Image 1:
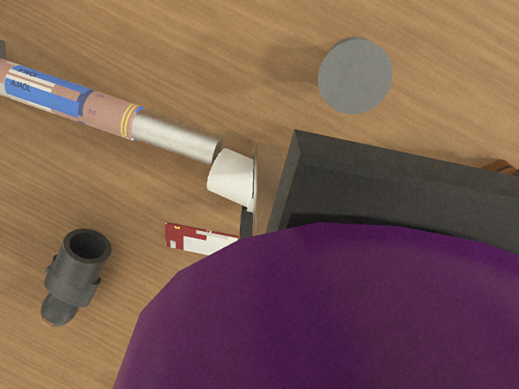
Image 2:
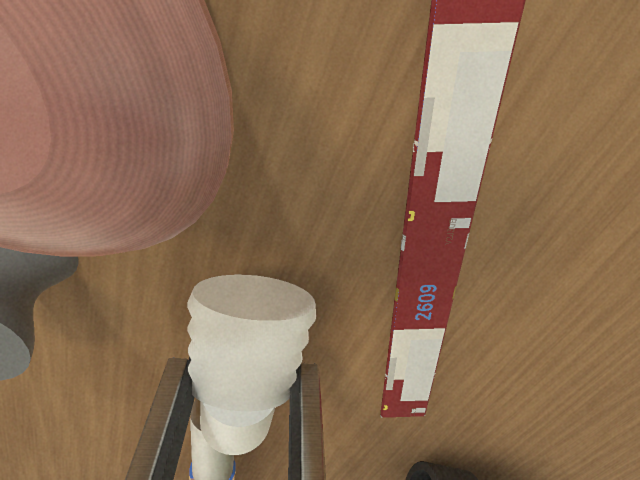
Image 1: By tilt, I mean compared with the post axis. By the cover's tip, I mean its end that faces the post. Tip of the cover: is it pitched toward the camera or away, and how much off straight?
Away, 4°

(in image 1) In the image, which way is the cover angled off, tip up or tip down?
Tip up

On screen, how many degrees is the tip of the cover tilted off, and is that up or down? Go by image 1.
4°, up

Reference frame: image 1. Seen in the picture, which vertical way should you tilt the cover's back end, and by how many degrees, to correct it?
Up, 4°

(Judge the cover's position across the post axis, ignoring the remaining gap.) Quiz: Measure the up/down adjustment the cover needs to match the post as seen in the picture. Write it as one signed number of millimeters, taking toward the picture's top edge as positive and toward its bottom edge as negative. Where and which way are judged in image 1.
+7 mm

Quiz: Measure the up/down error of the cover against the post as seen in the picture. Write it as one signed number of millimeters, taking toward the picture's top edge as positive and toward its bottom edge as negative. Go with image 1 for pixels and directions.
-7 mm
